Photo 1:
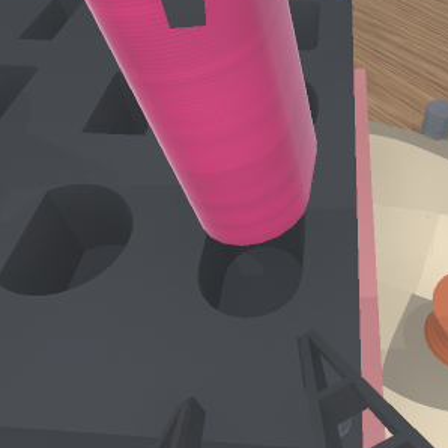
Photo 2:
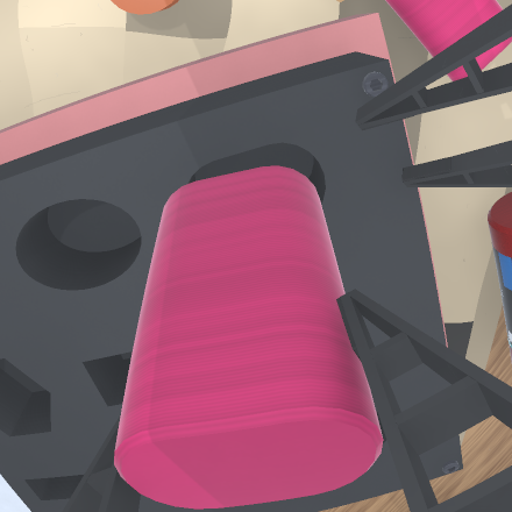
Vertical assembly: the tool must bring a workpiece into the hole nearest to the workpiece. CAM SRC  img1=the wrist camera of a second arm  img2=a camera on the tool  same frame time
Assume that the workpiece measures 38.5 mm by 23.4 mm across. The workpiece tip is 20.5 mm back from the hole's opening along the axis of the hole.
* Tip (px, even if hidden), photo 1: x=262, y=180
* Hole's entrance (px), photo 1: x=254, y=244
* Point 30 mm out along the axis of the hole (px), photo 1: x=243, y=156
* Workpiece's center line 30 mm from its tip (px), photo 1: x=220, y=56
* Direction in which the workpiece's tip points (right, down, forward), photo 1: [0.19, 0.68, 0.71]
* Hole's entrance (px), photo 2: x=254, y=194
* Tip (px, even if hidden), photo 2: x=240, y=213
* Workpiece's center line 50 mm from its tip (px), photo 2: x=243, y=373
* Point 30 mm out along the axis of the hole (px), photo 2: x=255, y=236
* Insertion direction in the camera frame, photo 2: [-0.08, -0.28, 0.96]
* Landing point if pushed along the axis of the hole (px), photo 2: x=242, y=187
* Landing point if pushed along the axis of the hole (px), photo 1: x=267, y=236

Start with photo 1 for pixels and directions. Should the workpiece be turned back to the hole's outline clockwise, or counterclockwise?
counterclockwise

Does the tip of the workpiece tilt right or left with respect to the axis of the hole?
Right

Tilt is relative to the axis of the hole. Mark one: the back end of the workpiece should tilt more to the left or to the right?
right

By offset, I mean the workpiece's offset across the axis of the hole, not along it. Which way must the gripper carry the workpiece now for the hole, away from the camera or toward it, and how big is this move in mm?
Toward the camera, 2.2 mm.

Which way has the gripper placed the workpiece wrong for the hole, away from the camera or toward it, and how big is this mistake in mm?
Away from the camera, 2.2 mm.

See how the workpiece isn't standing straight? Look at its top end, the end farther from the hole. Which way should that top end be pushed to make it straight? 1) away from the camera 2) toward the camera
2

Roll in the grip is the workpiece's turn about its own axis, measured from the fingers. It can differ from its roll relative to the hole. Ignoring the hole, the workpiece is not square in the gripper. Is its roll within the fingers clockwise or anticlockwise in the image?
Clockwise

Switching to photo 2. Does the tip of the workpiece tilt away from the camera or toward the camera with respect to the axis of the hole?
Toward
